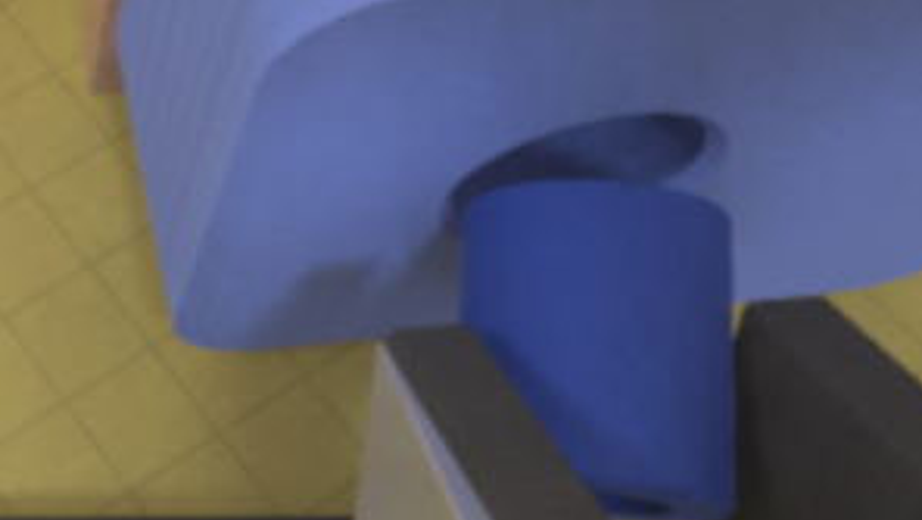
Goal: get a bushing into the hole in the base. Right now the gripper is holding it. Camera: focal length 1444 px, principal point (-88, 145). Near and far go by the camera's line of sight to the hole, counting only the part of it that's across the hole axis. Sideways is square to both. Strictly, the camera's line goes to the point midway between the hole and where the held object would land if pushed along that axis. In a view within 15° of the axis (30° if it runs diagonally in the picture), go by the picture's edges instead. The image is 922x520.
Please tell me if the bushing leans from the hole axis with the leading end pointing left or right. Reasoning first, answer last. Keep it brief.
Leading end at (593, 219)
20 mm back along its center line: (588, 464)
If it were straight, that would be at (681, 455)
The difference has a component of 90.8 px left
At about 14.16 px/mm, that's 90.8 / 14.16 = 6.4 mm
Its tail end leans asin(6.4 / 20) = 19° that way, so its leading end points right
=> right
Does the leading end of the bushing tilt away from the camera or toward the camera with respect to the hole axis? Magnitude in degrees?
toward, 2°
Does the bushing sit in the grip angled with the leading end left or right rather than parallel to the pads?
right
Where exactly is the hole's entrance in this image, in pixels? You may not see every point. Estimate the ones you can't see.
(580, 184)
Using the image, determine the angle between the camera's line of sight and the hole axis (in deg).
67°
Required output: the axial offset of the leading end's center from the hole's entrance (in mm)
3.4 mm
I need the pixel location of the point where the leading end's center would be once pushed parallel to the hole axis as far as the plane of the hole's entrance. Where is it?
(580, 184)
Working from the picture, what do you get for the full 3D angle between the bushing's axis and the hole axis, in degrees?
19°
